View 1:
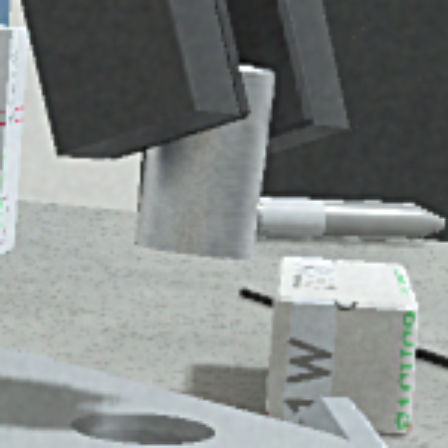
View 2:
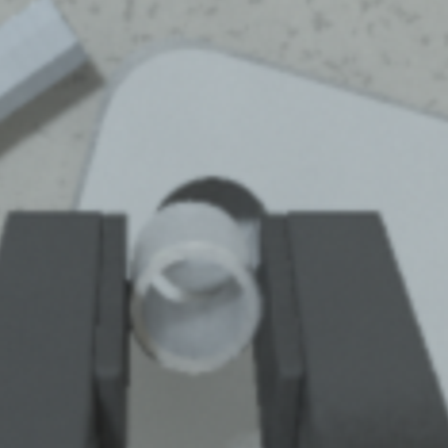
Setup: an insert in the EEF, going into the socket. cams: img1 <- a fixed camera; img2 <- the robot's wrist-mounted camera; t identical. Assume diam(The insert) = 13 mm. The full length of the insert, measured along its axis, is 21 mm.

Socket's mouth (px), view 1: (143, 428)
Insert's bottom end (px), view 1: (193, 251)
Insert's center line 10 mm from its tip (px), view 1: (205, 160)
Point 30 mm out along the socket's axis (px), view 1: (162, 152)
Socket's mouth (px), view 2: (210, 238)
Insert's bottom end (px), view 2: (190, 259)
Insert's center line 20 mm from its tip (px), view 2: (194, 307)
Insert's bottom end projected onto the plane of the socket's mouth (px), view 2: (176, 220)
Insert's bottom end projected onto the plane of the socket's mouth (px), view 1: (181, 425)
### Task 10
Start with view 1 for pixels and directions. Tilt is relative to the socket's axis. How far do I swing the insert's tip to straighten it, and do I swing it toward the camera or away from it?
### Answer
3°, away from the camera
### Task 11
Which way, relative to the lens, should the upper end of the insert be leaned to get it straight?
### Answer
Toward the lens
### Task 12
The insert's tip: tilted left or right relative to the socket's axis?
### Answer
Left
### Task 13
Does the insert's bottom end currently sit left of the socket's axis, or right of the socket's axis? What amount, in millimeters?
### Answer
Right, 4.2 mm
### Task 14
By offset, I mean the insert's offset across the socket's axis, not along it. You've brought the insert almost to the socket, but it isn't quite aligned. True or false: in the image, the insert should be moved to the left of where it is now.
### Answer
True
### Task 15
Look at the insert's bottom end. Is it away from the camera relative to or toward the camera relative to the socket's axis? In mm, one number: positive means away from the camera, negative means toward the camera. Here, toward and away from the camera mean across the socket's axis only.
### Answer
2.7
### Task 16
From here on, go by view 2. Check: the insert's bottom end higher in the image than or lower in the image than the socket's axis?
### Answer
Higher
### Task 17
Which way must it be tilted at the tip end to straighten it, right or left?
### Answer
left
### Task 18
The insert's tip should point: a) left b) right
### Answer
a
